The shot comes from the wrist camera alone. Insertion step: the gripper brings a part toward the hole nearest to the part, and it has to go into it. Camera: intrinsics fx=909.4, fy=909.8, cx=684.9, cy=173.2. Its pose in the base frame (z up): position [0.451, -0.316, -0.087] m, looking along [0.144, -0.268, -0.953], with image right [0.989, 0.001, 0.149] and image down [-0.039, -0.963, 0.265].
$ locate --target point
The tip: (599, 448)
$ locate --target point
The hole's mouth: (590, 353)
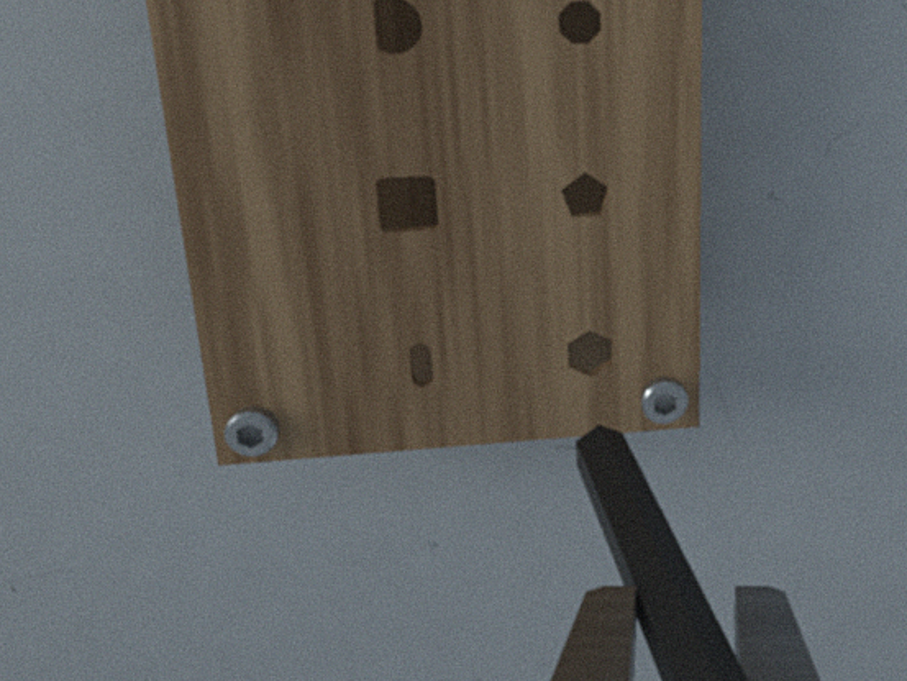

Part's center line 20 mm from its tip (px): (642, 544)
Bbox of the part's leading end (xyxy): [575, 424, 622, 471]
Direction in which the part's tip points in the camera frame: [-0.33, -0.26, 0.91]
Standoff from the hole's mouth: 15.6 mm
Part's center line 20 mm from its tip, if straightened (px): (610, 548)
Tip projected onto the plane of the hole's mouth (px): (593, 389)
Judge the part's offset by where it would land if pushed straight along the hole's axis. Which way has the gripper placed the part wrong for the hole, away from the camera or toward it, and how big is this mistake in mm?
Away from the camera, 5.8 mm.
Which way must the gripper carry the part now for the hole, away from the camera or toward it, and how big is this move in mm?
Toward the camera, 5.8 mm.
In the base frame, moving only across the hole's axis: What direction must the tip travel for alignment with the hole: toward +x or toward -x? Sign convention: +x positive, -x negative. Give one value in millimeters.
-0.2
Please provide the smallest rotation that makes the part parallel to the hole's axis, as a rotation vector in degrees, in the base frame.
[0, -10, 0]
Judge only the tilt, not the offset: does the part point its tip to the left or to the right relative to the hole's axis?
Left
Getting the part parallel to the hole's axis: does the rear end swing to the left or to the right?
Left
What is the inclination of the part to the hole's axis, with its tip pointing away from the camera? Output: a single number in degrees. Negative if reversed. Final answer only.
-1
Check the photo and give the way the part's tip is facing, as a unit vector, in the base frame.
[-0.18, 0.01, -0.98]
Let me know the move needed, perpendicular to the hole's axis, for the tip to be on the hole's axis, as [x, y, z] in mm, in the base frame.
[-0.2, 5.8, 0.0]
